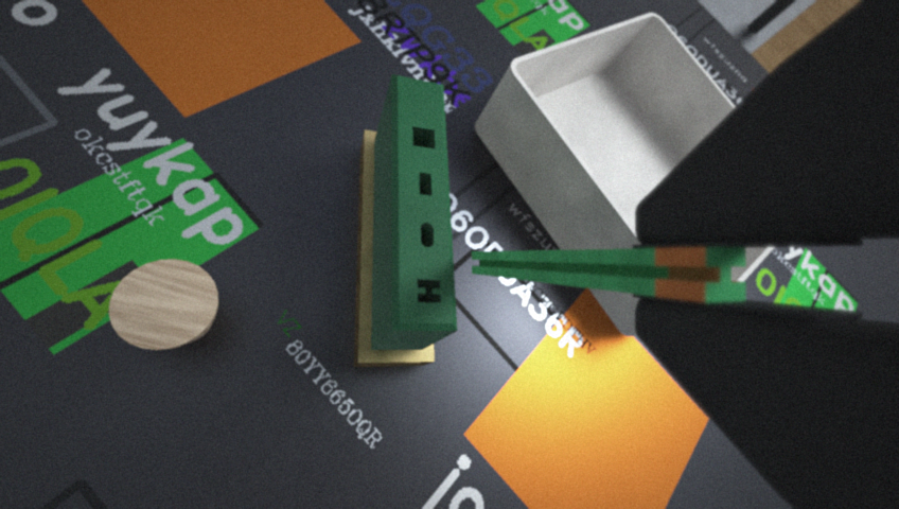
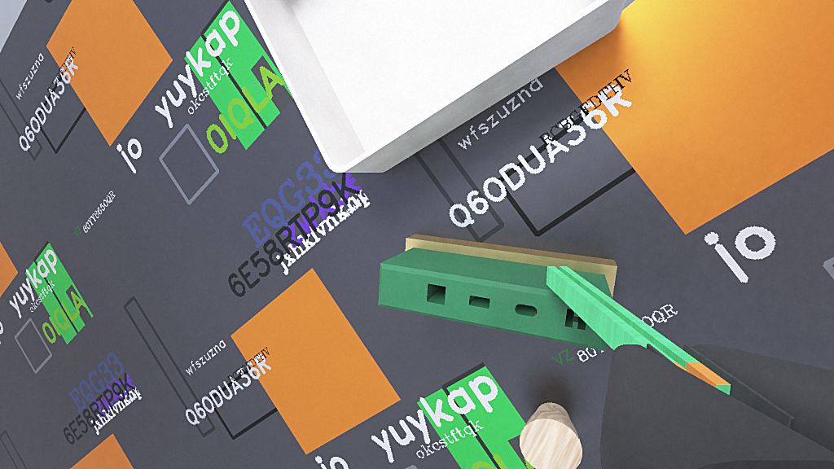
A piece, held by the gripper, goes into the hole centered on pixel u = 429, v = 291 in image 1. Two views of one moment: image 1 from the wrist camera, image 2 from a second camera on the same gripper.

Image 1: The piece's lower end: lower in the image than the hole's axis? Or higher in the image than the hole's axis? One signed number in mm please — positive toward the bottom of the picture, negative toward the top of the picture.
-10.3
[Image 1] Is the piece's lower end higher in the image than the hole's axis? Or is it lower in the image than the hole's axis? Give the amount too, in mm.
Higher, 10.3 mm
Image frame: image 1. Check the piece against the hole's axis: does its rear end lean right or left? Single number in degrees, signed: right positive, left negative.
1
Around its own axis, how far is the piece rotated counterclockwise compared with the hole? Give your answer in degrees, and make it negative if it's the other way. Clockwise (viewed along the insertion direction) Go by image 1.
4
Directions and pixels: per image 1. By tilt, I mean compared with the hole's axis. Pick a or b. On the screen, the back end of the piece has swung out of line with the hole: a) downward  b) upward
a
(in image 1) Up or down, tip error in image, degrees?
Up 20°
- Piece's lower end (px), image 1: (481, 262)
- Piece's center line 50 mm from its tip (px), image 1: (572, 267)
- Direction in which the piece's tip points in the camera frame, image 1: [-0.31, 0.00, 0.95]
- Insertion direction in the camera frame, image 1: [-0.32, 0.35, 0.88]
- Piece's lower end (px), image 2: (556, 275)
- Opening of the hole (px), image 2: (576, 319)
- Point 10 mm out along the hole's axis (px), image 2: (576, 328)
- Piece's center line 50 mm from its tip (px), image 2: (618, 327)
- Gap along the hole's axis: 3.7 mm
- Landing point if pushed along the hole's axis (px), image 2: (556, 273)
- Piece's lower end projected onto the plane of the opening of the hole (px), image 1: (477, 266)
